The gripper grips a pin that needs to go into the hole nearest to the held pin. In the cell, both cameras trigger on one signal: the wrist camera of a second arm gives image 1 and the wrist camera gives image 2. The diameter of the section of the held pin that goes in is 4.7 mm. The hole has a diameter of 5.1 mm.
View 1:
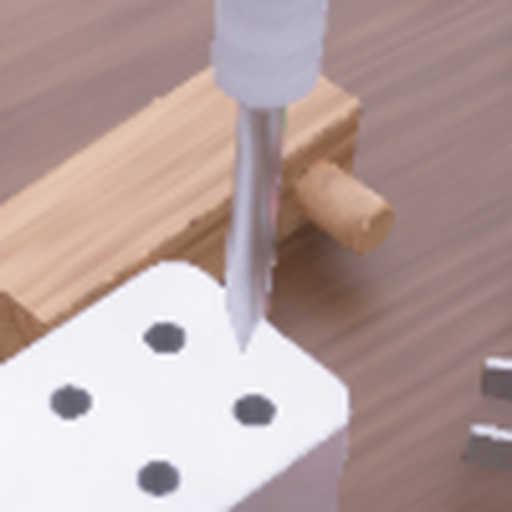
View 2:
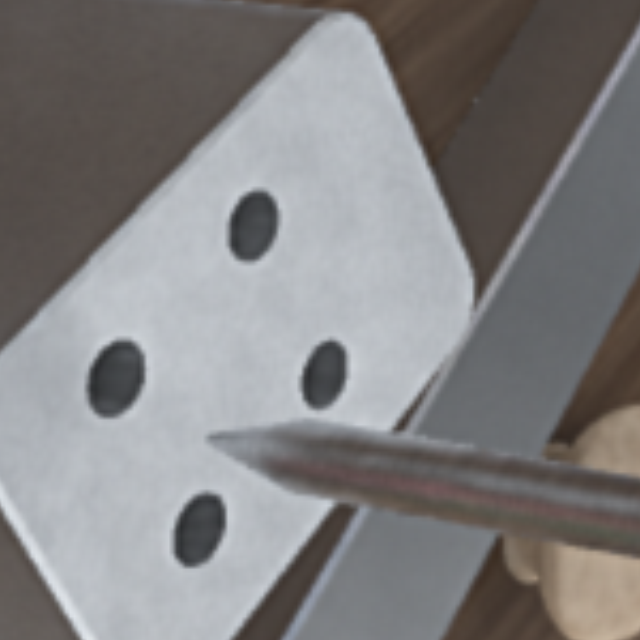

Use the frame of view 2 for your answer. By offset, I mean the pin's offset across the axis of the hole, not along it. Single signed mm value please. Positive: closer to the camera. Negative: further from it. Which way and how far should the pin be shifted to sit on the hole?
2.1

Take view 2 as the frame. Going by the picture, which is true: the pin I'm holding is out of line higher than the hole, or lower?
lower

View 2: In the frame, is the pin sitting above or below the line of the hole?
Below

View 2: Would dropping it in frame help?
No
